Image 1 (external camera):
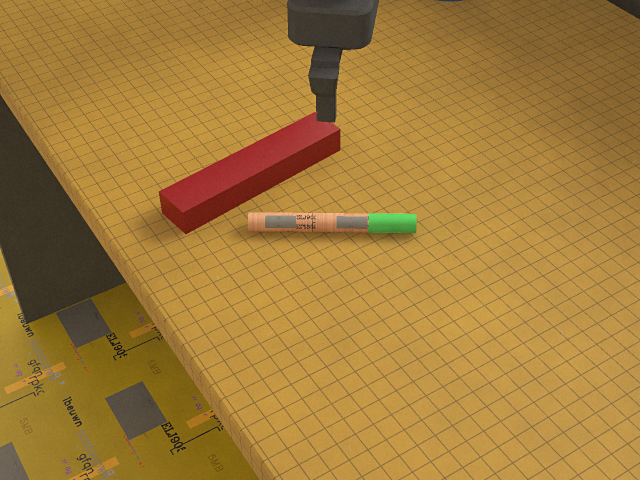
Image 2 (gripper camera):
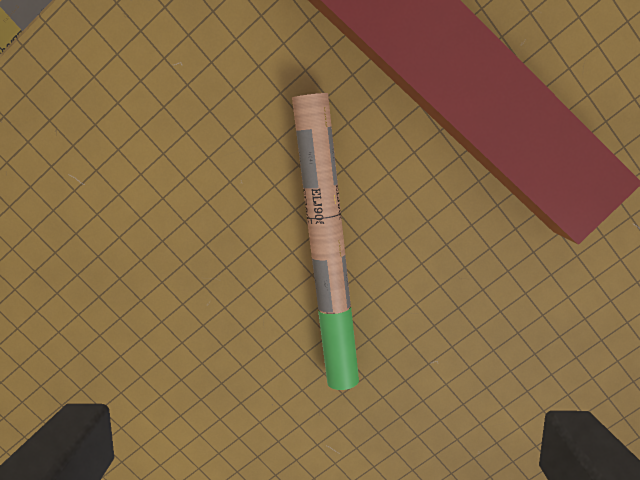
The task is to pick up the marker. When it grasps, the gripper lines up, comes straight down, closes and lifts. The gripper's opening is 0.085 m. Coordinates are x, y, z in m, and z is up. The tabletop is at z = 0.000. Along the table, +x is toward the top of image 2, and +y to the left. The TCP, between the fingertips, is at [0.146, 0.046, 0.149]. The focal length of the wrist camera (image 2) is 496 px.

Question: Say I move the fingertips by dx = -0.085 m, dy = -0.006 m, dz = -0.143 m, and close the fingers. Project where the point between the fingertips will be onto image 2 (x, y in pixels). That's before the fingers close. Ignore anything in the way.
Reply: [339, 409]

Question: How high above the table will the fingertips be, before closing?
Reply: 0.006 m

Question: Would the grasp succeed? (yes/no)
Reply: no

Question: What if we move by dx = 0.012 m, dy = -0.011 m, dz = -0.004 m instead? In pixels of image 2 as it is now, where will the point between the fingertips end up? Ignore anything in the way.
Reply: [380, 373]

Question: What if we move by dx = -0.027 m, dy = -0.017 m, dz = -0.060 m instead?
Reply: [377, 396]

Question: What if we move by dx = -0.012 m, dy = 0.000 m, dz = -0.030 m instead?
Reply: [326, 404]

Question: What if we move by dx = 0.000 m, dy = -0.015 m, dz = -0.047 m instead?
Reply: [377, 336]

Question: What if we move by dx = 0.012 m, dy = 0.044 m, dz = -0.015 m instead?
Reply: [131, 346]
